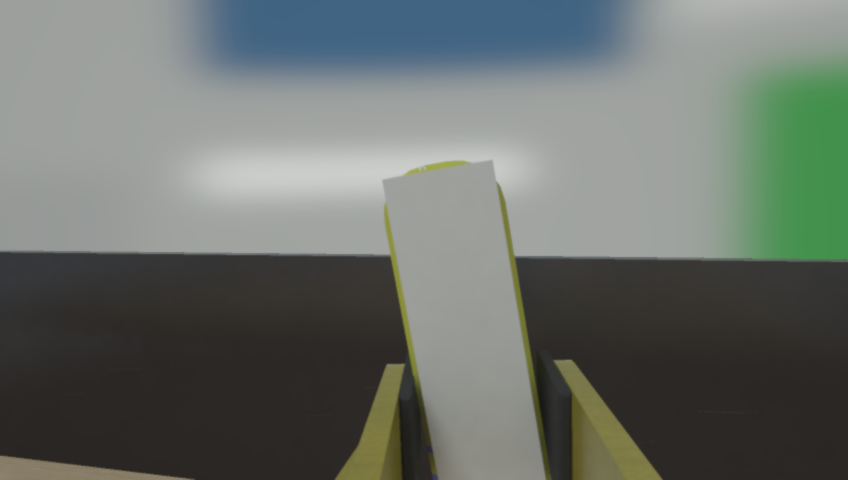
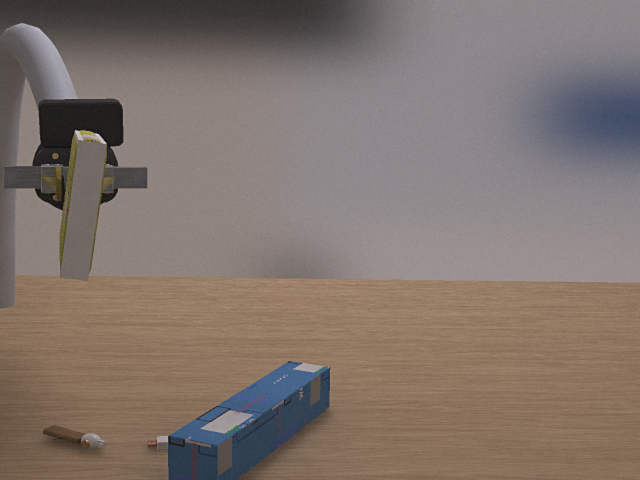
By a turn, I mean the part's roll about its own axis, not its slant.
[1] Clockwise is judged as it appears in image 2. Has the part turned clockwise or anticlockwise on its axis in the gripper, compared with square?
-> clockwise
